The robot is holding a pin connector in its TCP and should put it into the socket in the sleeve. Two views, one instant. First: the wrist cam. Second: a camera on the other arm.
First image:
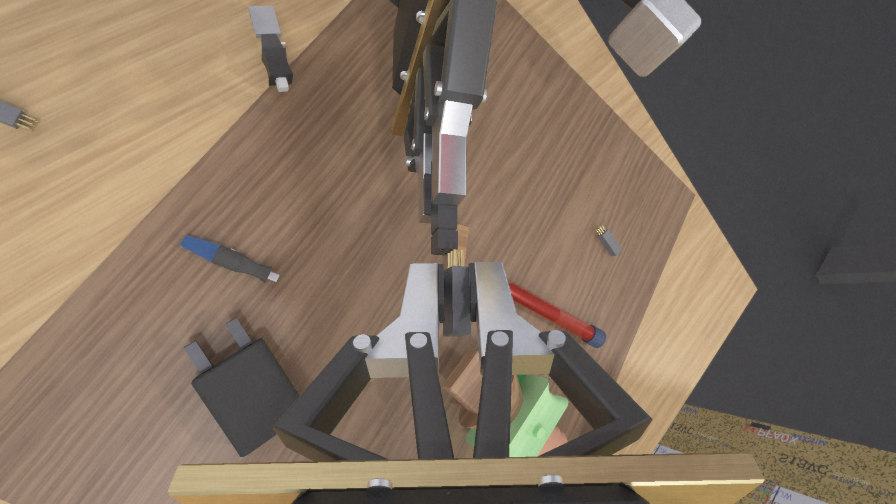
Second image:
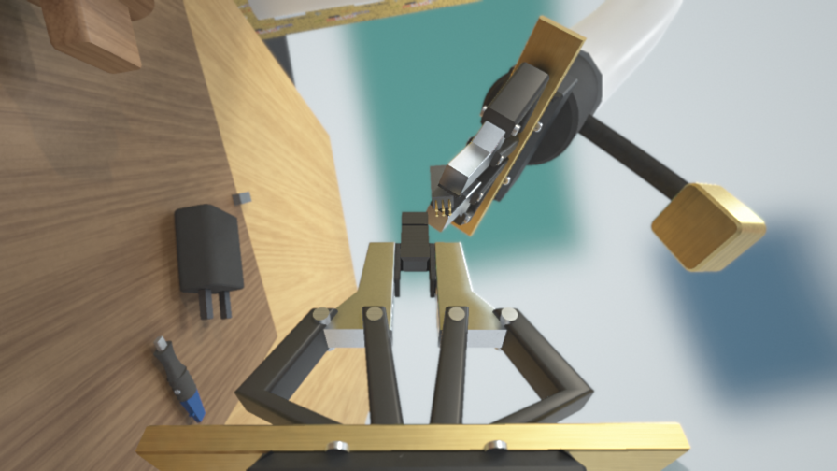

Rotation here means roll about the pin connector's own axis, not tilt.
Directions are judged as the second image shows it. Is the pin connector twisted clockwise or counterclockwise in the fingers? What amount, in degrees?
Counterclockwise, 23°
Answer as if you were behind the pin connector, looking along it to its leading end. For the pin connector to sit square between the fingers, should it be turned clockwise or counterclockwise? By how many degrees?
Counterclockwise, 23°
